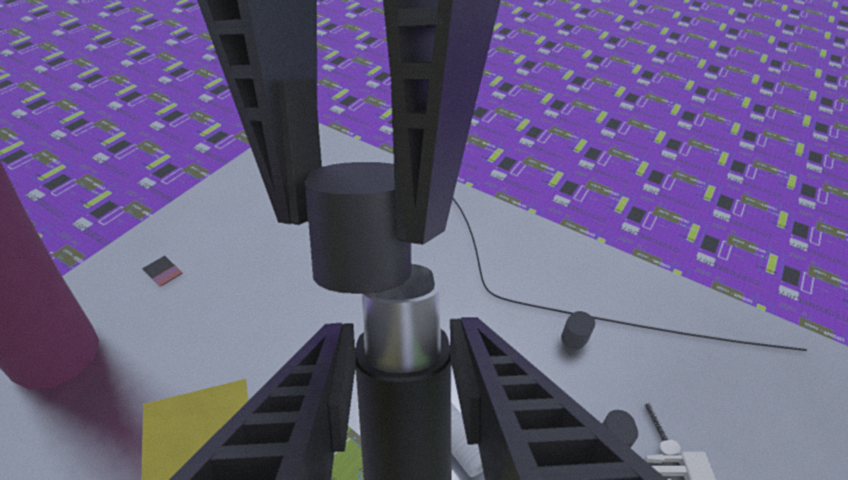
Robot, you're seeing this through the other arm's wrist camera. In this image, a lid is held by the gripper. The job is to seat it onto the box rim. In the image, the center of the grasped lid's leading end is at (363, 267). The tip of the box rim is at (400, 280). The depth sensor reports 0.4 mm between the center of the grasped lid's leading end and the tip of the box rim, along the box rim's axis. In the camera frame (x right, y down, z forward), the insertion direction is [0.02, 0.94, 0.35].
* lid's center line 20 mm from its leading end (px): (359, 184)
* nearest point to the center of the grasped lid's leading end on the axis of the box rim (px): (400, 278)
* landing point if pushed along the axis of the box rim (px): (363, 269)
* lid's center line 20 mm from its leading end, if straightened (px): (358, 183)

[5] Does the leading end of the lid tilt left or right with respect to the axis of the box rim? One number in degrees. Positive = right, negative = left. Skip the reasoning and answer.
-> -1

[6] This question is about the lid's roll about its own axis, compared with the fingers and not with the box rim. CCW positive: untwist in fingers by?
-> -30°

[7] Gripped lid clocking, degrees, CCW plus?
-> +30°

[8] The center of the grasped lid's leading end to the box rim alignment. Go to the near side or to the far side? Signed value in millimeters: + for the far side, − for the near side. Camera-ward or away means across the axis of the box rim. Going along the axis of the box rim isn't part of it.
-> -7

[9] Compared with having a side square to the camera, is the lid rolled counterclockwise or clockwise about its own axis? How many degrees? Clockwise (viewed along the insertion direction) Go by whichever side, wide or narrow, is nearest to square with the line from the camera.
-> clockwise, 5 deg

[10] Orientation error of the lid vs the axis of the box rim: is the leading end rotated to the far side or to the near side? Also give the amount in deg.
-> far side, 1 deg
